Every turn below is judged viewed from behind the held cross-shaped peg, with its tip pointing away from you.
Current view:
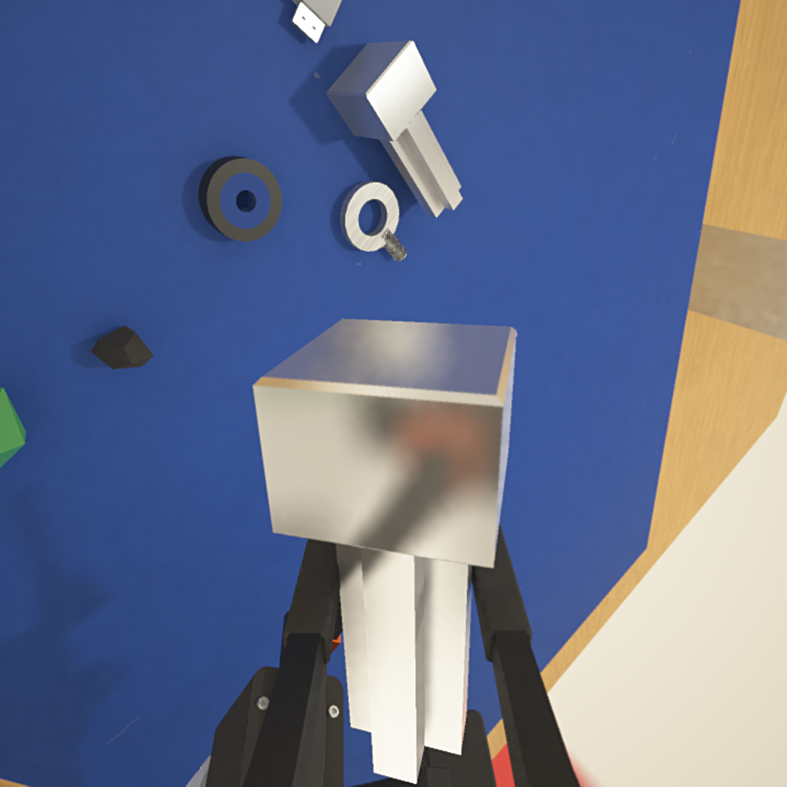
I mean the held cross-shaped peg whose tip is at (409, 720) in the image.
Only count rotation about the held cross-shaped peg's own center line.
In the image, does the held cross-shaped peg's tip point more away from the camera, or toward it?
away
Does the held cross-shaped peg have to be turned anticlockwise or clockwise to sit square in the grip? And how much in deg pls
15° anticlockwise
